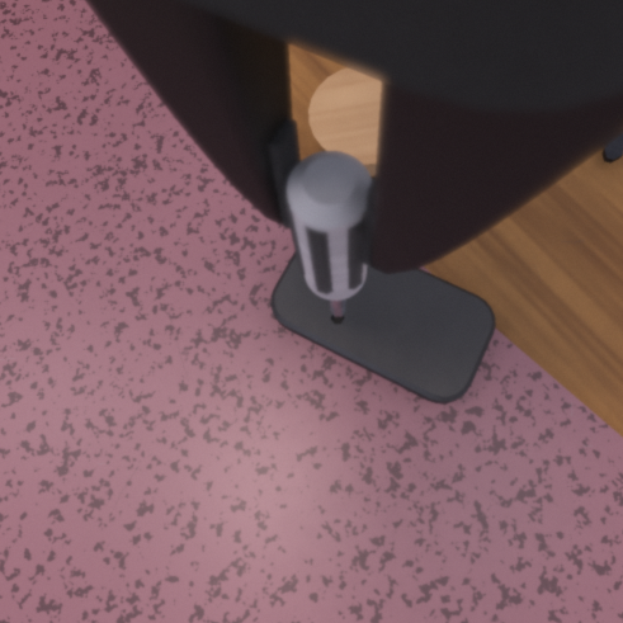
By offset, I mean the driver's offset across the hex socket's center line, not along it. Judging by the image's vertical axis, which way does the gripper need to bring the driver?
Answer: Up

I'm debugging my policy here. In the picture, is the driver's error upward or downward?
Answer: Downward
